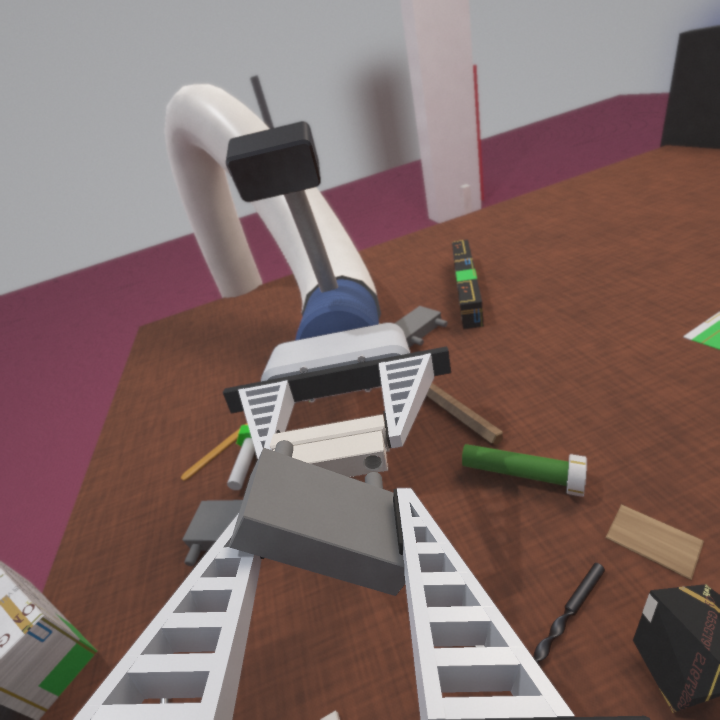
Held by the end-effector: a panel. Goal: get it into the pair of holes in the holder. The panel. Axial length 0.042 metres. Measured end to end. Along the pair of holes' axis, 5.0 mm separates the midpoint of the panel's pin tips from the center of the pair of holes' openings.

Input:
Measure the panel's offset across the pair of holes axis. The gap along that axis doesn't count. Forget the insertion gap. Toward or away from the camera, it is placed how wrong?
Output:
Too much toward the camera

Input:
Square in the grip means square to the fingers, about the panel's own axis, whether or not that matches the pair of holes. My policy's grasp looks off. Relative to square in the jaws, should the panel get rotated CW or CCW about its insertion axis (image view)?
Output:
CCW

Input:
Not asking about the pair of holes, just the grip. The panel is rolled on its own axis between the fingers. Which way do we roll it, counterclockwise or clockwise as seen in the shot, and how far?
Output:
Counterclockwise, 26.5°

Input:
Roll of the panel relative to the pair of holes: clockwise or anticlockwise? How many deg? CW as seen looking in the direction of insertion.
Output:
36.8° clockwise

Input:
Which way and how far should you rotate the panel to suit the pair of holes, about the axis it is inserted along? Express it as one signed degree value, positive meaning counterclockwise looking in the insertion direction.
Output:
+36.8°

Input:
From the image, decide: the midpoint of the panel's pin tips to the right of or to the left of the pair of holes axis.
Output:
right

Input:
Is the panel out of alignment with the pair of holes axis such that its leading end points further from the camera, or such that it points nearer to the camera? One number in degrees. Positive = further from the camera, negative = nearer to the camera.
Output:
-0.9
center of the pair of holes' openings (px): [327, 470]
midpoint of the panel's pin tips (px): [330, 462]
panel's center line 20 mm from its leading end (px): [327, 501]
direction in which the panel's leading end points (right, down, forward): [-0.02, -0.43, 0.90]
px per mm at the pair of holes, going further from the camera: 2.0
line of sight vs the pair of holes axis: 40.3°
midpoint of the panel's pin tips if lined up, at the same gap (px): [327, 479]
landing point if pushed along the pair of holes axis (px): [330, 454]
